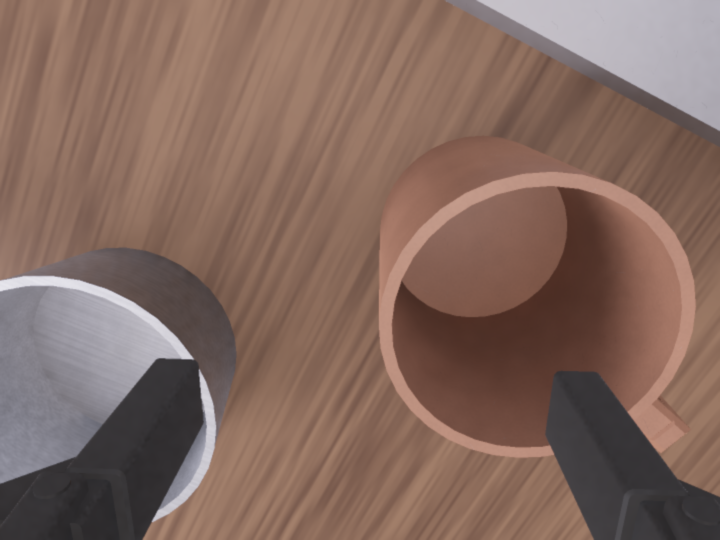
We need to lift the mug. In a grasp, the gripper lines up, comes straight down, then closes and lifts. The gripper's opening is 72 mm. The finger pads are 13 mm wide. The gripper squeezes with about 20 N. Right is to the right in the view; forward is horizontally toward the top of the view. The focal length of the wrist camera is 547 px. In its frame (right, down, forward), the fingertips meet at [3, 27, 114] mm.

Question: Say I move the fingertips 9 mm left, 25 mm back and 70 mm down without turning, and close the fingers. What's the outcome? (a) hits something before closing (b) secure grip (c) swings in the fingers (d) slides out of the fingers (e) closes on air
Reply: b

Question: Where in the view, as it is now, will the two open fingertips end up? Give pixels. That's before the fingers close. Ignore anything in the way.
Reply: [246, 348] and [454, 354]

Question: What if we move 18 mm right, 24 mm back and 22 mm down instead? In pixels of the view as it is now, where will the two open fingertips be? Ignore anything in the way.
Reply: [304, 431] and [585, 441]

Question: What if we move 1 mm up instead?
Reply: [201, 394] and [549, 406]
